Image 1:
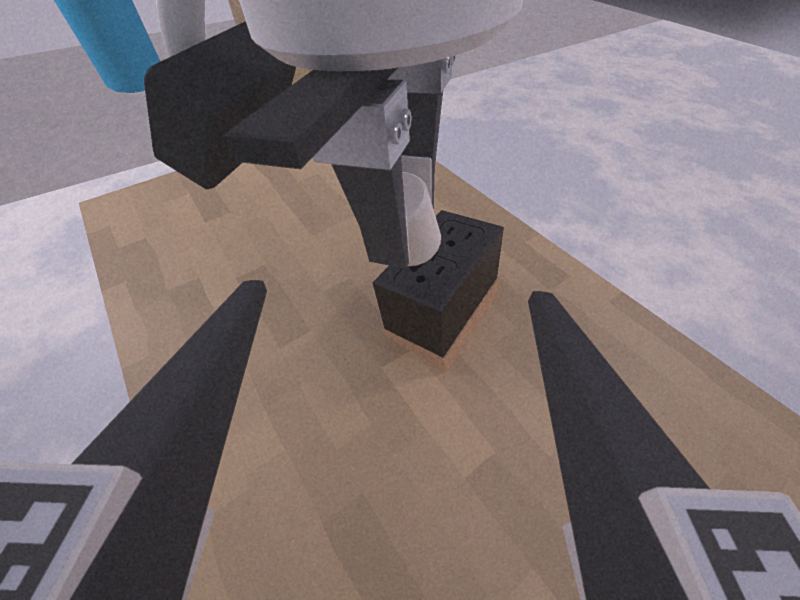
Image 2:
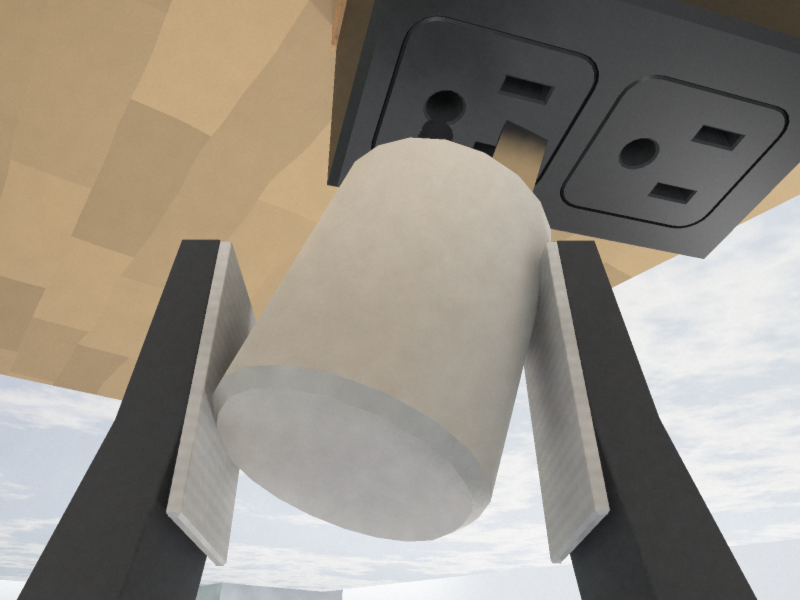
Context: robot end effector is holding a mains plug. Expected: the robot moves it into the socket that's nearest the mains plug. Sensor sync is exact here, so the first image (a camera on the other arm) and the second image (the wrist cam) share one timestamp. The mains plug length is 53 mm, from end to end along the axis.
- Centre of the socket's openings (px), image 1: [425, 272]
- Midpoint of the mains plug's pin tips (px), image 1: [420, 260]
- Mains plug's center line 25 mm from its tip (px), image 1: [409, 234]
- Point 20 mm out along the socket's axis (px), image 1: [423, 244]
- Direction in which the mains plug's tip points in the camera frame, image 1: [0.28, 0.38, 0.88]
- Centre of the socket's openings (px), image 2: [479, 116]
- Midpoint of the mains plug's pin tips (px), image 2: [474, 149]
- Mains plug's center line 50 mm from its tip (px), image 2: [351, 443]
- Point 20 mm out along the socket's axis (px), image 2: [494, 204]
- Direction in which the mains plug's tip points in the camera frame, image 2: [0.31, -0.72, 0.63]
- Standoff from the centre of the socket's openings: 0.0106 m
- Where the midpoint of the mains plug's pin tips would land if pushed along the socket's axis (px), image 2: [467, 106]
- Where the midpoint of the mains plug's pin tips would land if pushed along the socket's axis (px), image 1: [421, 273]
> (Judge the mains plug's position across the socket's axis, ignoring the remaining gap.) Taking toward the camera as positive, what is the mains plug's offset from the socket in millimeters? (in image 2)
2.4 mm
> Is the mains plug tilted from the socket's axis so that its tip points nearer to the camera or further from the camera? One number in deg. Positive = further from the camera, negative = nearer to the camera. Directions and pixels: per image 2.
8
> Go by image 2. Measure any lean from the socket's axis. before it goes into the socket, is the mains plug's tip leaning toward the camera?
no
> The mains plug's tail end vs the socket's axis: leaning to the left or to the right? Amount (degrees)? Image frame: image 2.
Left, 18°
